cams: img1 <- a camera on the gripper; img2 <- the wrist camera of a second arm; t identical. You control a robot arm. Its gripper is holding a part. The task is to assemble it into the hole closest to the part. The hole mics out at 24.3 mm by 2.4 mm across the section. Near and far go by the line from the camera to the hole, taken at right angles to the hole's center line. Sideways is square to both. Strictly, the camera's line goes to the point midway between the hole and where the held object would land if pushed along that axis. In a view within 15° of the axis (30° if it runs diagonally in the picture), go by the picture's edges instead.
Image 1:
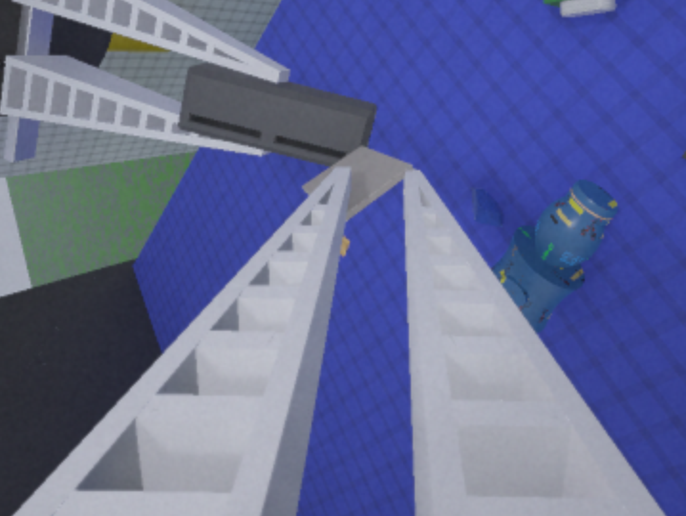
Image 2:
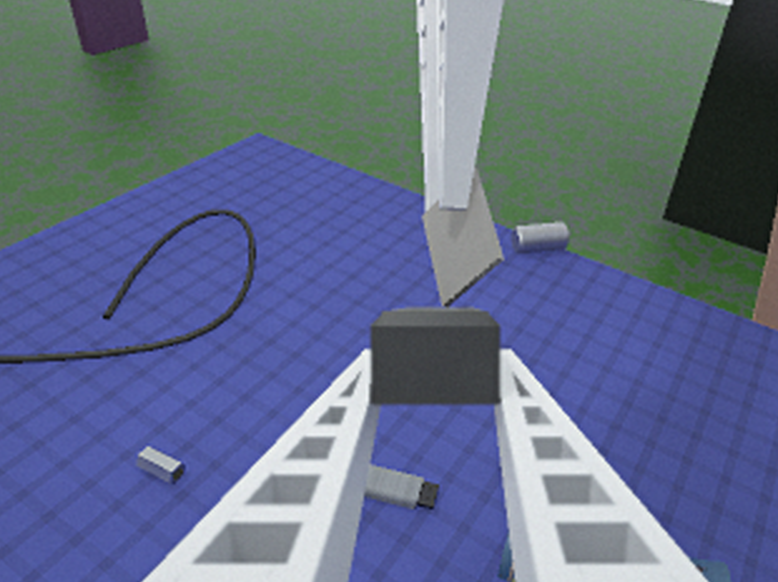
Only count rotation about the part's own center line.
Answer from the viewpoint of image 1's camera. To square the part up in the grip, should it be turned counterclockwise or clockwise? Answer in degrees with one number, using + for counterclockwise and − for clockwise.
-29
